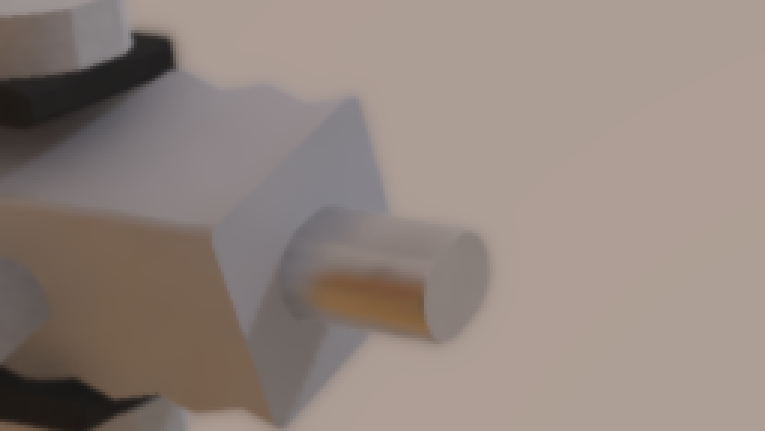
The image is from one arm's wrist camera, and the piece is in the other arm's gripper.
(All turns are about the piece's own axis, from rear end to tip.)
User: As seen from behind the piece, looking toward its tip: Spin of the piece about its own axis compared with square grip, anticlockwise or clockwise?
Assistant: Clockwise
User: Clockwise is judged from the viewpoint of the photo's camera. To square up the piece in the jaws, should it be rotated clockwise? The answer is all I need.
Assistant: Yes
